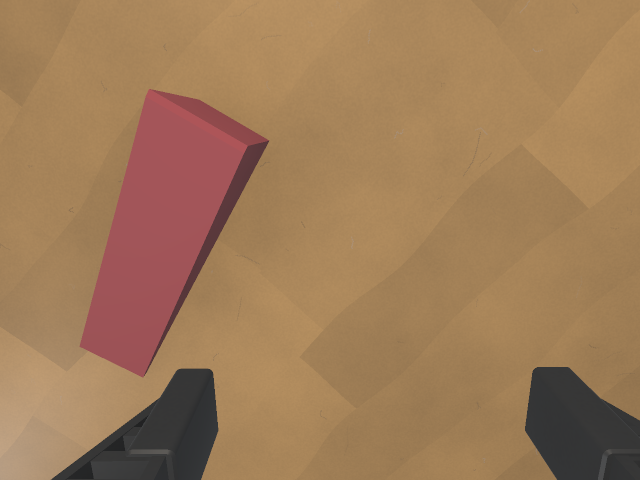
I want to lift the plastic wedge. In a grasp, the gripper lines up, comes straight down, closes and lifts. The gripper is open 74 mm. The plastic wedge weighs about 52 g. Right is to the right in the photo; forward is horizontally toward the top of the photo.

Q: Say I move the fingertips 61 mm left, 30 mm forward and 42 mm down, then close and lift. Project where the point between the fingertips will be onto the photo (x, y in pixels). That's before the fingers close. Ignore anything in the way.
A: [168, 233]

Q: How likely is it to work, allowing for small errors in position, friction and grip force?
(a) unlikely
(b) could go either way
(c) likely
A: c

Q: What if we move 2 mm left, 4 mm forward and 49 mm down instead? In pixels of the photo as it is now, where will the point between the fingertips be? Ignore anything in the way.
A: [350, 302]
